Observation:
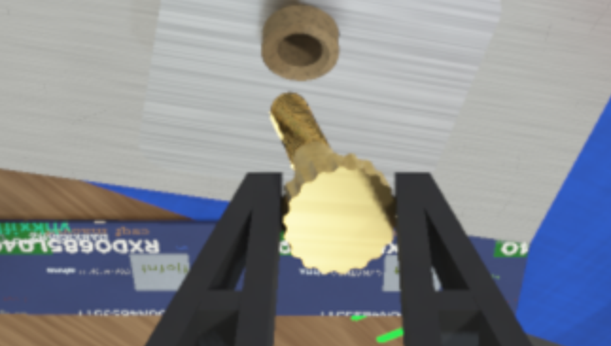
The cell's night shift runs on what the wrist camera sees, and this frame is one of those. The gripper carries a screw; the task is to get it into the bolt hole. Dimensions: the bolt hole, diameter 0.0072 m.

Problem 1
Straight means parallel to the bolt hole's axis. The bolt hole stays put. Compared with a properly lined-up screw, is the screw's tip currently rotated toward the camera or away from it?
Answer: The tip is rotated 23.5° away from the camera.
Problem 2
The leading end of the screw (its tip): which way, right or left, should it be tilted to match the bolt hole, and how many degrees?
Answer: Right, 11.6°
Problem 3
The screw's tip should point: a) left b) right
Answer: b
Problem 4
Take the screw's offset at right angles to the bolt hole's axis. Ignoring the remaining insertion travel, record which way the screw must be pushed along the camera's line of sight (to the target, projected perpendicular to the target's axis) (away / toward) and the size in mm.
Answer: Toward, 2.8 mm
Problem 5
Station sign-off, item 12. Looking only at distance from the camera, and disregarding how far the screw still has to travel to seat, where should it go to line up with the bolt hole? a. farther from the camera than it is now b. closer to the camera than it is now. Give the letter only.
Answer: b
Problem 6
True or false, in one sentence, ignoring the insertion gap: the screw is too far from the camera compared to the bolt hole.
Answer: True, it is too far from the camera.
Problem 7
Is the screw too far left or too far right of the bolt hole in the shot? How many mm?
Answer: Left, 1.4 mm
